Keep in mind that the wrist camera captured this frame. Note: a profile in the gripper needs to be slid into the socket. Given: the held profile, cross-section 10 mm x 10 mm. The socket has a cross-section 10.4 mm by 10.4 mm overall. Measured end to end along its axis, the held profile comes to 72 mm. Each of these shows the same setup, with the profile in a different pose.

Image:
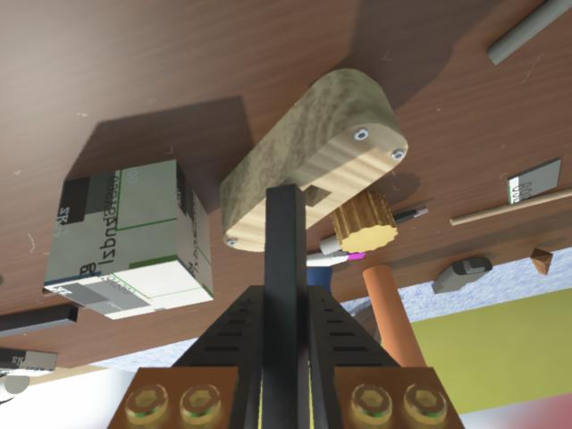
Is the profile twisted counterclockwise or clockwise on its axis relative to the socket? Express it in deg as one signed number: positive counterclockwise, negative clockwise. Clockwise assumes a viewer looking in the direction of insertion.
-27.5

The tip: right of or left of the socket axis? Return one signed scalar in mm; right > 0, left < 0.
-8

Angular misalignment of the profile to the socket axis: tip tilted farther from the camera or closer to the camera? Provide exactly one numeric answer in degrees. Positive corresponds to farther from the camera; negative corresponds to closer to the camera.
-10.2

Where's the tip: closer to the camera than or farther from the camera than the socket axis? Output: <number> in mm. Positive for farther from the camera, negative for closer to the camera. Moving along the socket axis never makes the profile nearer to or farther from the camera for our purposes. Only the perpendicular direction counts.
-10

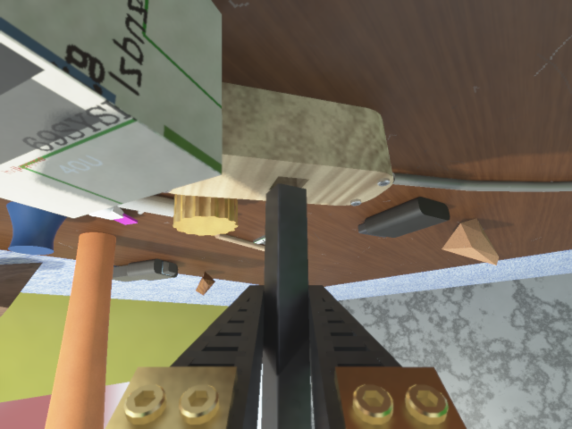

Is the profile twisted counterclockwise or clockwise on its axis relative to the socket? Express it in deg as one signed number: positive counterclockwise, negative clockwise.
-7.6

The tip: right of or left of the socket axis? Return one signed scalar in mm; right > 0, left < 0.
-1

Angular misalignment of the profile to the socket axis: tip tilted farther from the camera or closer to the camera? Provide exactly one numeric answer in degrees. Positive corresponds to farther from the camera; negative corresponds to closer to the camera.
-0.3

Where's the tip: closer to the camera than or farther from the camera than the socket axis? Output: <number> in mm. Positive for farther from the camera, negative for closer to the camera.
-1

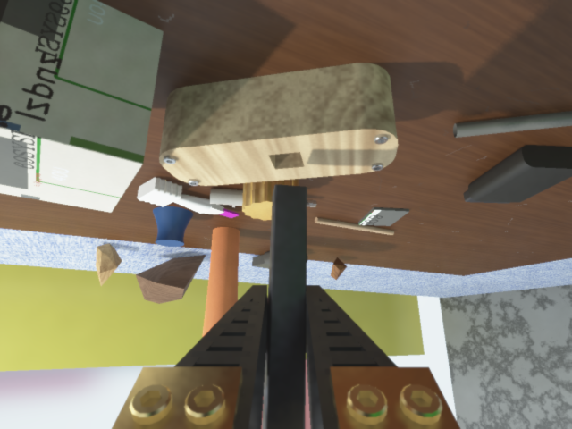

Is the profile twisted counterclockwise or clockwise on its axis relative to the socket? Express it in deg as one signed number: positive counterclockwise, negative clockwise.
-17.9

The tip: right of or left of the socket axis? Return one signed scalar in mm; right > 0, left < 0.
1

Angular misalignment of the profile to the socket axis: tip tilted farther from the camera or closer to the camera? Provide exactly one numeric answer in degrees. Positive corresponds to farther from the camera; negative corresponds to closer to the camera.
-0.4

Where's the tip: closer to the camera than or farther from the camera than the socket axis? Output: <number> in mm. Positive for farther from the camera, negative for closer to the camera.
-2

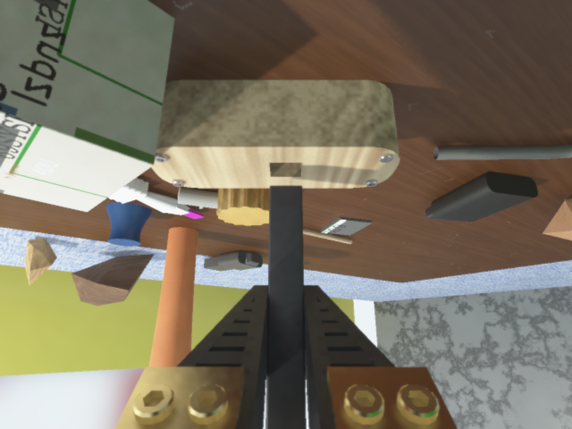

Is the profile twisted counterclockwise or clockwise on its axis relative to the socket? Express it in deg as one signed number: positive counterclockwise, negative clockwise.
0.0

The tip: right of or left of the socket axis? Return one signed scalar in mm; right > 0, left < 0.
0

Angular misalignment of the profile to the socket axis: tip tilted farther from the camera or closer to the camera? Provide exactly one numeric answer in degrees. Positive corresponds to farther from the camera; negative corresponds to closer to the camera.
0.0

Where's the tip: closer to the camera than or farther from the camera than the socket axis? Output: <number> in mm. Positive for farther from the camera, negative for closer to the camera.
0

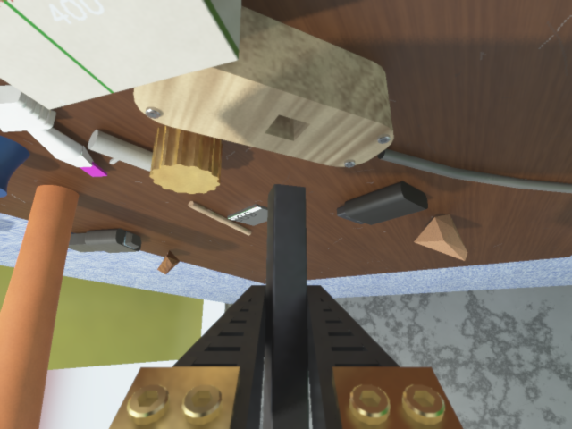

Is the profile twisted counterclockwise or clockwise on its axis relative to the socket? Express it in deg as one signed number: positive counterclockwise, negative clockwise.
11.5

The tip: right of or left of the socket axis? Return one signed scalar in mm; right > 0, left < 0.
0

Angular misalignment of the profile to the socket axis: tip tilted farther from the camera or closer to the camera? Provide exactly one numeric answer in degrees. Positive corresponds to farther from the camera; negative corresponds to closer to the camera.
-1.5

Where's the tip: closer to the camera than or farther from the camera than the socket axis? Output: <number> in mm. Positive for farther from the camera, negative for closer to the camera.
10

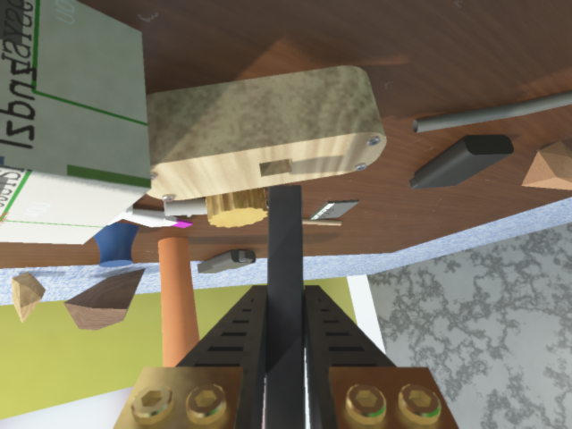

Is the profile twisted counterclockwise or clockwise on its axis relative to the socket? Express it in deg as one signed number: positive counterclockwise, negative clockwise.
4.3

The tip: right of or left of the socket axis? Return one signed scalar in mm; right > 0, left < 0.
2

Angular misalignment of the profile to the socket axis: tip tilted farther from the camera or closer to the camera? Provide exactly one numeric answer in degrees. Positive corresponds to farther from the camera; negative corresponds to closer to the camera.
2.7

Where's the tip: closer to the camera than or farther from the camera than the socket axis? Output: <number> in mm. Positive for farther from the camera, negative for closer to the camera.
1

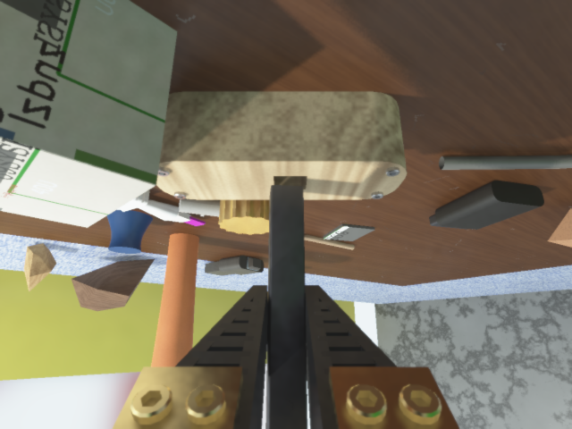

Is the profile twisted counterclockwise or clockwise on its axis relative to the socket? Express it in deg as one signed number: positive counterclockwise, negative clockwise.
-5.4

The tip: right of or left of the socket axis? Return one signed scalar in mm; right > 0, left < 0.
-1

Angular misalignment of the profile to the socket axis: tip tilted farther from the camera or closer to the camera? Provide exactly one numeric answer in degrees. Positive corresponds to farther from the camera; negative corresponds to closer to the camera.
0.0

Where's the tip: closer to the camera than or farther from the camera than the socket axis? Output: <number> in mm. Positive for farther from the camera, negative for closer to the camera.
1
